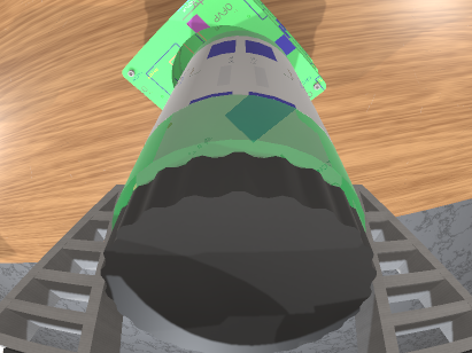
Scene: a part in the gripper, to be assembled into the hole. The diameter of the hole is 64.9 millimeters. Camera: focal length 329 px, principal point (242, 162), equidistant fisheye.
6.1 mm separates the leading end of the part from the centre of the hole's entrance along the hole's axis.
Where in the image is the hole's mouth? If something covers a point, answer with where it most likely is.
(225, 77)
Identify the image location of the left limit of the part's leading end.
(189, 79)
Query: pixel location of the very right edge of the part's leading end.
(289, 86)
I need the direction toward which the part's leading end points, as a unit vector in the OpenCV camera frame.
[-0.01, -0.53, 0.85]
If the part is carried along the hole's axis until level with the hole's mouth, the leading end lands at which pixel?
(239, 78)
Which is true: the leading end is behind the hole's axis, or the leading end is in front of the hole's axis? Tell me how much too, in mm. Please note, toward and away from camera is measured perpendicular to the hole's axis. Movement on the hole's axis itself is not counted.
behind, 0.1 mm
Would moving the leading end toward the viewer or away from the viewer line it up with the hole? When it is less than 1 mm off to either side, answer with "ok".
ok
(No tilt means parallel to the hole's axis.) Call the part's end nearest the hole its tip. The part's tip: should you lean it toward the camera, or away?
toward
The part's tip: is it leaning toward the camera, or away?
away
